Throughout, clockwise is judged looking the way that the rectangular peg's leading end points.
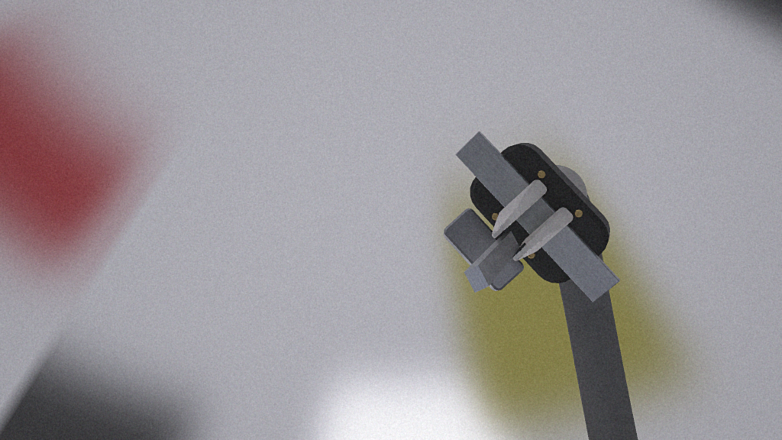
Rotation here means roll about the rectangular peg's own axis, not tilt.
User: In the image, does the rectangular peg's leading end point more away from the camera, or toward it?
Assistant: toward
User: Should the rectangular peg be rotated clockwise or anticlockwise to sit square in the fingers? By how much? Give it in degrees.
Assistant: clockwise, 15°
